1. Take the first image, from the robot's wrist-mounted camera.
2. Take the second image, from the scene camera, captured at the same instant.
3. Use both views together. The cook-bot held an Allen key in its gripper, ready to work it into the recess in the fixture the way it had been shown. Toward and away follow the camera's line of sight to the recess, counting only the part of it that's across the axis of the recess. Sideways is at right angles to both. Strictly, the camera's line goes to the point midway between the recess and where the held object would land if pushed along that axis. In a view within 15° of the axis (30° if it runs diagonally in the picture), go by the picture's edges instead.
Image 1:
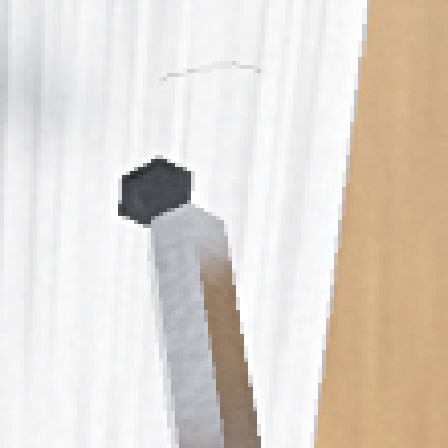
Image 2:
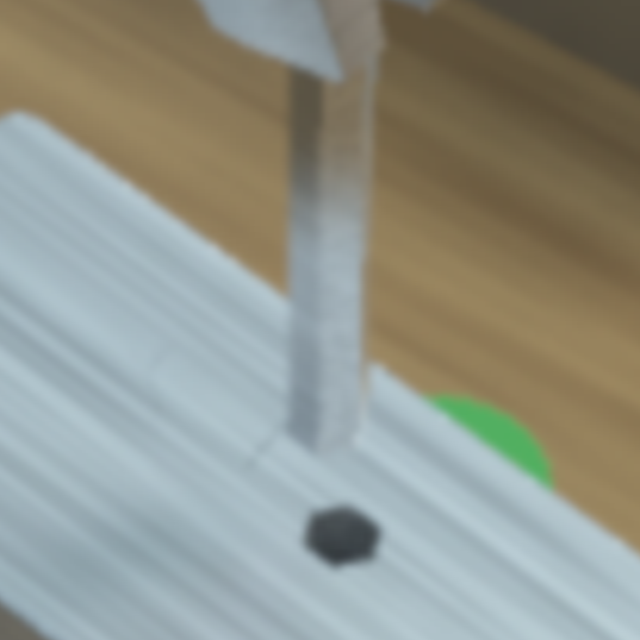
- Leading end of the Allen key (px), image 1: (185, 235)
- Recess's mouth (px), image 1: (155, 193)
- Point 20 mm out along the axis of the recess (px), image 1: (207, 330)
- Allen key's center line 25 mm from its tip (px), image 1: (213, 433)
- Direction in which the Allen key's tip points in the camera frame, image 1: [0.00, -0.69, 0.73]
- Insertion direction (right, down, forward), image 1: [-0.12, -0.66, 0.74]
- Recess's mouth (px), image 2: (341, 536)
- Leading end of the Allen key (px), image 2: (327, 427)
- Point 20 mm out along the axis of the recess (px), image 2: (359, 363)
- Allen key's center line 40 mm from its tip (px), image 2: (331, 105)
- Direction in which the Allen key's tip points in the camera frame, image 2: [-0.04, 0.69, 0.73]
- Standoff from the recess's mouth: 10.6 mm
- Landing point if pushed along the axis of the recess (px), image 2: (318, 518)
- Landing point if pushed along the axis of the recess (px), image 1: (158, 165)

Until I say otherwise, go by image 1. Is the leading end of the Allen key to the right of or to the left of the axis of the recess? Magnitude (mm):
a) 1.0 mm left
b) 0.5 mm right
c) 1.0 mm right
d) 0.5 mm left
c

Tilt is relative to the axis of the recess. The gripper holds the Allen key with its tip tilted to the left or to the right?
The tip is tilted to the right.

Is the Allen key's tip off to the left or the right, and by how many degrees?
The right, 7°

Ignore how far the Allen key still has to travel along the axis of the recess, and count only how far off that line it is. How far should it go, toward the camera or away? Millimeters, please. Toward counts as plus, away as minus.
-2.4 mm

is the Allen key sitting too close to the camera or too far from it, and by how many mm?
too close to the camera, 2.4 mm

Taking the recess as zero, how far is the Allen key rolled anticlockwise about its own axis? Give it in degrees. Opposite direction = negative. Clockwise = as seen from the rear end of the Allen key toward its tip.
0

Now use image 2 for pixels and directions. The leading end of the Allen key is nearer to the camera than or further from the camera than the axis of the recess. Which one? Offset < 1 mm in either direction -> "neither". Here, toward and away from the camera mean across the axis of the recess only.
Further

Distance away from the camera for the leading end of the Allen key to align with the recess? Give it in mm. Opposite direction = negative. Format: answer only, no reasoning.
-1.6

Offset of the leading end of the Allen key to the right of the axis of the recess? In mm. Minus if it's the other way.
-2.0
